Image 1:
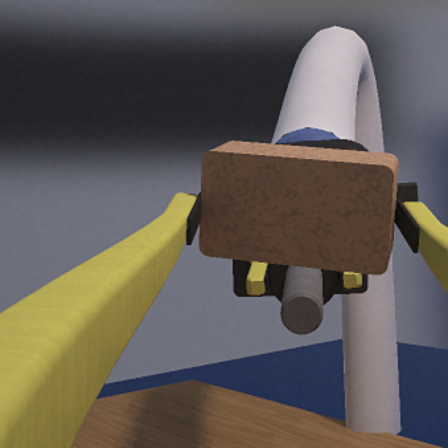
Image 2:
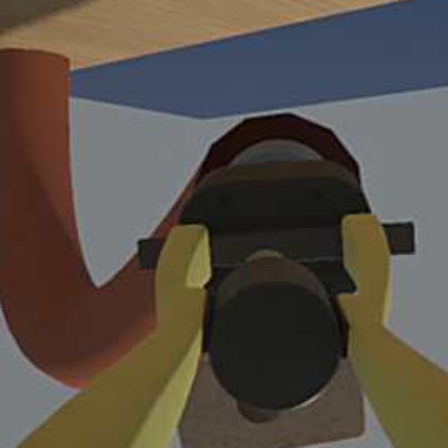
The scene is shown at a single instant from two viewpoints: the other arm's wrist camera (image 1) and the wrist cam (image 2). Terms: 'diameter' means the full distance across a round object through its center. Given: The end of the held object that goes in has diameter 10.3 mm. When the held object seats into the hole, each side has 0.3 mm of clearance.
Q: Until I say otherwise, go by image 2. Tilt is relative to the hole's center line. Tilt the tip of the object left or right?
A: Left
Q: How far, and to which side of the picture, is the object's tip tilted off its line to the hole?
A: 10° to the right
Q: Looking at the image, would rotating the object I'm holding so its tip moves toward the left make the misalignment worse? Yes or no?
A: No
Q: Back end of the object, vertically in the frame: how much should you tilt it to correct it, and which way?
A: 3°, down
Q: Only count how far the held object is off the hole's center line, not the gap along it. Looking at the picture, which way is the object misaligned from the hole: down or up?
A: Up
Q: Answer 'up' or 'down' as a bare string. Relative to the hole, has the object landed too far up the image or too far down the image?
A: up
